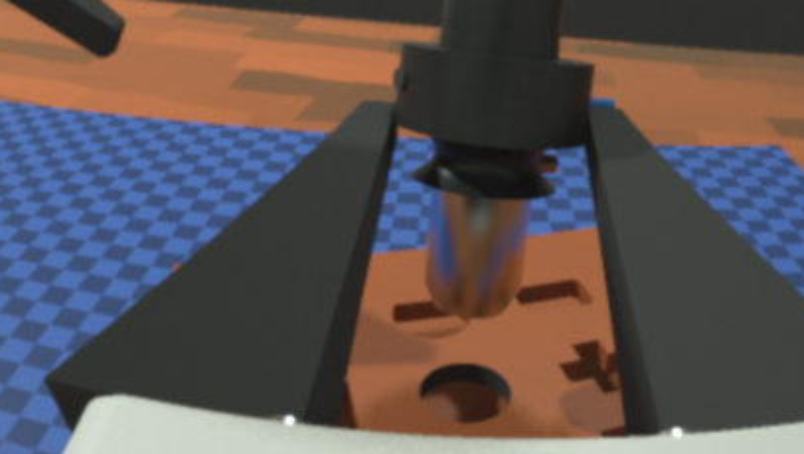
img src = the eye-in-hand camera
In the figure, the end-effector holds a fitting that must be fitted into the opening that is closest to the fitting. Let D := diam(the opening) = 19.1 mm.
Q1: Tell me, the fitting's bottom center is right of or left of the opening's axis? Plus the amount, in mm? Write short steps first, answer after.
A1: Bottom at (469, 304), opening at (465, 391)
Gap along the axis ≈ 23.5 mm
Pushed straight in, it lands at (464, 391)
Its miss has a component of 0.8 px left
Scale that way ≈ 4.83 px/mm
Offset = 0.8 / 4.83 = 0.2 mm
=> Left, 0.2 mm
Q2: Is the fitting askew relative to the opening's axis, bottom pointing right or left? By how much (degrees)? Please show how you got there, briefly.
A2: Bottom at (469, 304)
50 mm back along its center line: (499, 47)
If it were straight, that would be at (482, 59)
The difference has a component of 16.5 px right
At about 5.74 px/mm, that's 16.5 / 5.74 = 2.9 mm
Its rear end leans asin(2.9 / 50) = 3° that way, so its bottom points left
=> Left, 3 degrees
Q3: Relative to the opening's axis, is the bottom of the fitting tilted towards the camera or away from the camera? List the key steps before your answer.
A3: If it were straight, the fitting would be seen about 53° from end-on
It's seen about 68° from end-on
Its rear end leans 68 - 53 = 15° away from the camera, so its bottom points towards the camera
=> Towards
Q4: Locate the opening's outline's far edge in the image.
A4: (466, 362)
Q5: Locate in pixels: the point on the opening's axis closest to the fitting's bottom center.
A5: (470, 304)
